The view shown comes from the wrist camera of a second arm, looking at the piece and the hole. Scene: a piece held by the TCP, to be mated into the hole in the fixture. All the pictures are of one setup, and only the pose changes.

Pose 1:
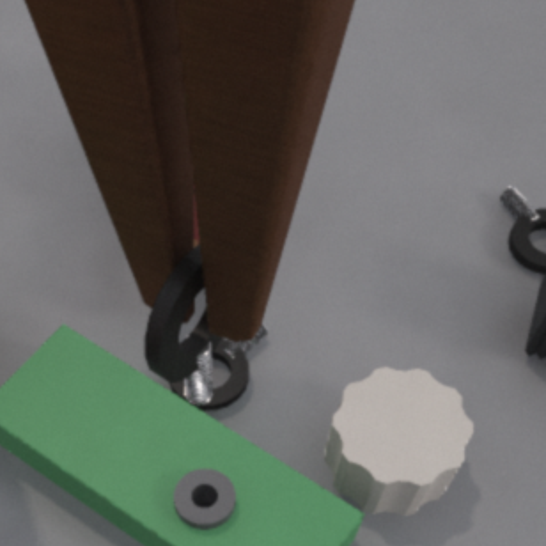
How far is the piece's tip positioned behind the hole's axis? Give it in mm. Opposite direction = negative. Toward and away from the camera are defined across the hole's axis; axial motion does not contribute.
1.2
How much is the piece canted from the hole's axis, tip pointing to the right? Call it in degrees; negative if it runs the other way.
0.0

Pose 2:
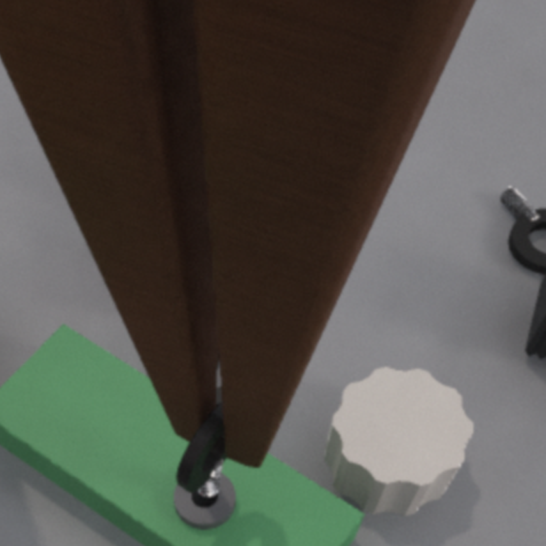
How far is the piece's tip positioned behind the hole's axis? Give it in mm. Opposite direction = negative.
1.3
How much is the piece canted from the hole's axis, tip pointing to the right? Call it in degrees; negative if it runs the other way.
-4.3

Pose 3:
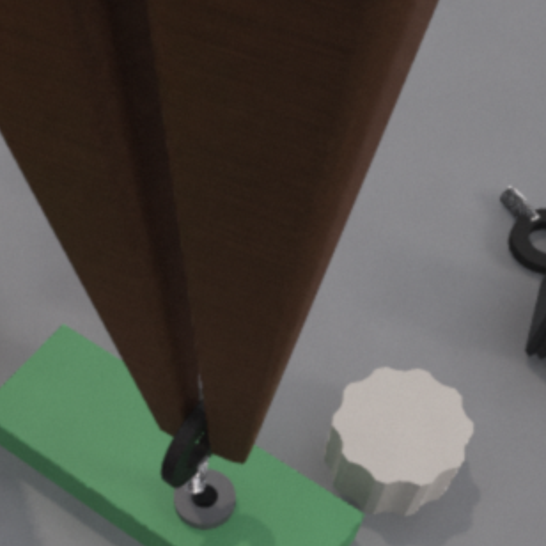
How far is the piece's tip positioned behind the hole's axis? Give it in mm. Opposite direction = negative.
1.6
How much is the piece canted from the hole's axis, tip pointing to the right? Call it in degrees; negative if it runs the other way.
-4.8

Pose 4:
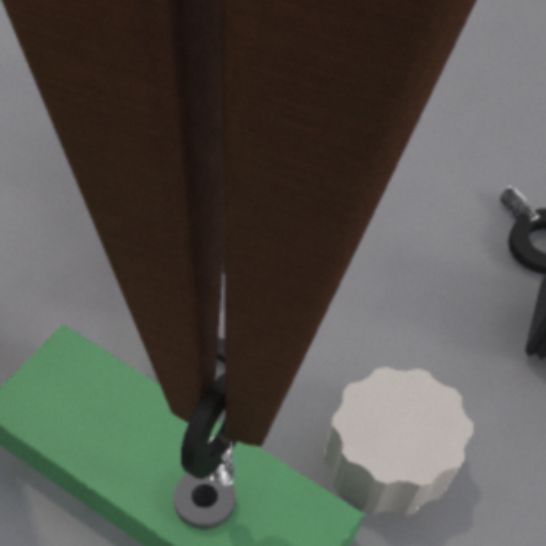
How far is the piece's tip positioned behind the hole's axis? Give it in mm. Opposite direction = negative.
-0.7
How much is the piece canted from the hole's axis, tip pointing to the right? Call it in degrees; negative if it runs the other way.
2.0

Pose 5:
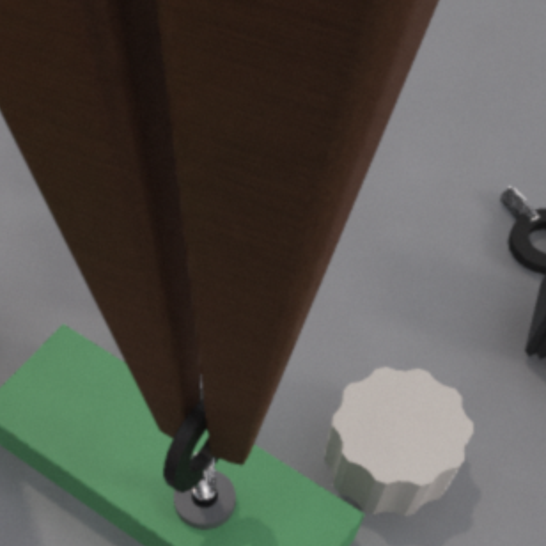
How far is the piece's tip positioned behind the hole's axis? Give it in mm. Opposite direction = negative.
0.0
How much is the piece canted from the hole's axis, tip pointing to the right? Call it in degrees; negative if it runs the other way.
0.0

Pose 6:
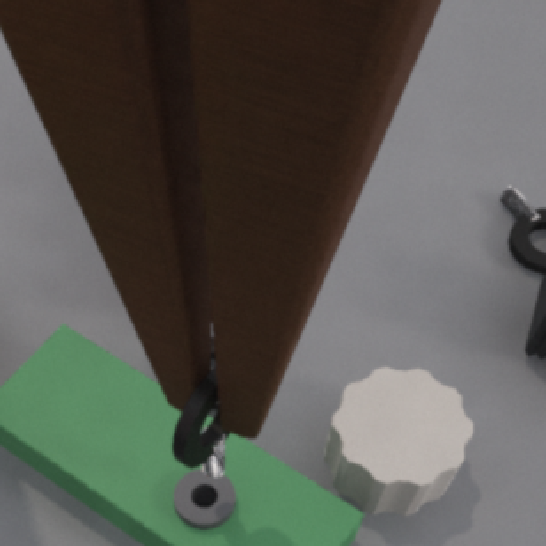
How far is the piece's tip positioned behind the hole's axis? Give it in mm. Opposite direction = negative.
1.5
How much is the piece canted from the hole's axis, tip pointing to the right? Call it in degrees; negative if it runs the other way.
0.0

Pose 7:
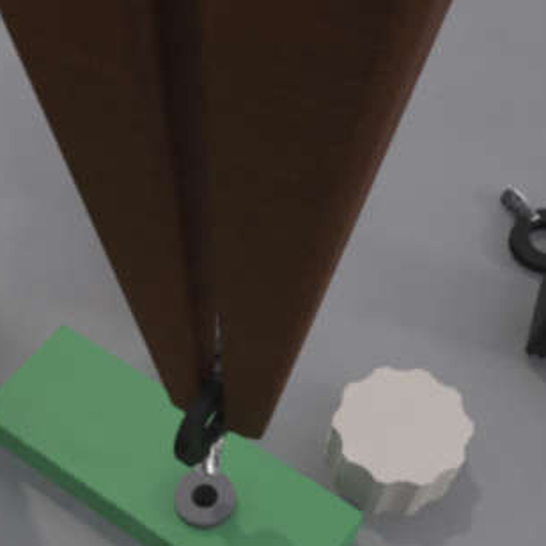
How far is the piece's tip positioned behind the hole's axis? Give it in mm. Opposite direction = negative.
1.9
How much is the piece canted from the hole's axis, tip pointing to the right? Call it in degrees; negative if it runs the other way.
-3.8

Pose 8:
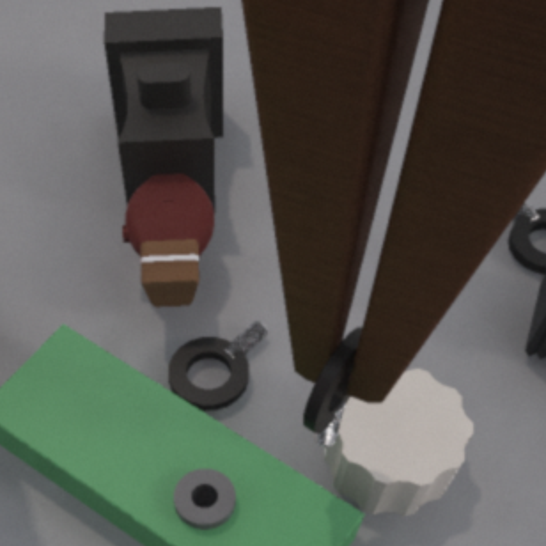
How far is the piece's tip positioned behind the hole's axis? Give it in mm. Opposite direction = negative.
14.3
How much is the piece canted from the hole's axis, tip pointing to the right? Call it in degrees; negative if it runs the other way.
0.0
